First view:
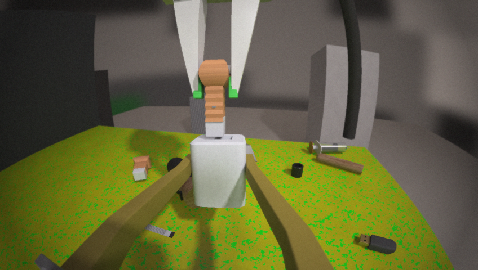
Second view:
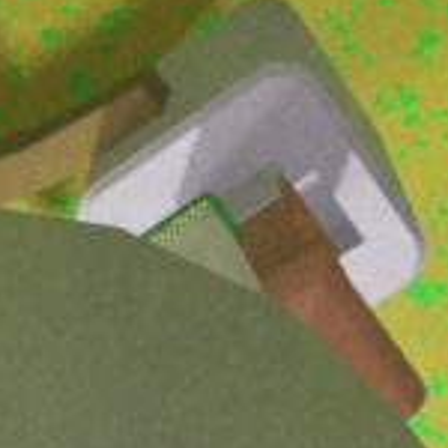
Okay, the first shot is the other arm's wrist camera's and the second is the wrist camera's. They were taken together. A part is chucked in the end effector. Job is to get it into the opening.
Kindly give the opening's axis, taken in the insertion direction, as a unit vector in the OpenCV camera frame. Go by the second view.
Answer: [-0.01, -0.44, 0.90]
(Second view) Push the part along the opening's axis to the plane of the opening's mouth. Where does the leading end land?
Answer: (245, 223)
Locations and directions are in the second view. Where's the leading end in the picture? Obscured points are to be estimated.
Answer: (246, 229)
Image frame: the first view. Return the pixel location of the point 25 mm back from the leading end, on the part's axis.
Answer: (215, 104)
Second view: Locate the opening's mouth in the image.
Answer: (286, 241)
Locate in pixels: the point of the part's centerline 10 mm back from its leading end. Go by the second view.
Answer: (248, 255)
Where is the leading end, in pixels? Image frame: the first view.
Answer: (216, 134)
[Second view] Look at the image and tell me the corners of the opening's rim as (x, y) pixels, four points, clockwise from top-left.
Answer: (206, 242), (315, 169), (365, 240), (258, 309)
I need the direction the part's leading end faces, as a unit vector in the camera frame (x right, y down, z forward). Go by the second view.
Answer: [-0.01, -0.44, 0.90]
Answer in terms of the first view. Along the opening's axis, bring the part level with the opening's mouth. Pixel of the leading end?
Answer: (216, 137)
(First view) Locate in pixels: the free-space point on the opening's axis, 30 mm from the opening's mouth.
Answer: (223, 101)
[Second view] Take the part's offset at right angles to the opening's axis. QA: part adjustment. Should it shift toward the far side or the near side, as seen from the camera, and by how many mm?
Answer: Far side, 4 mm
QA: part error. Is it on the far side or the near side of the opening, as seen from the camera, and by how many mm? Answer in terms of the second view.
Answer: Near side, 4 mm
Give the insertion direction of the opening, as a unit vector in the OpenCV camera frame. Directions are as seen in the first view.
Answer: [0.00, 0.99, 0.14]
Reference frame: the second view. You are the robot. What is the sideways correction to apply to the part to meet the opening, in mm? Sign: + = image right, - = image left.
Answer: +6 mm
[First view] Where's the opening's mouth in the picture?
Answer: (224, 137)
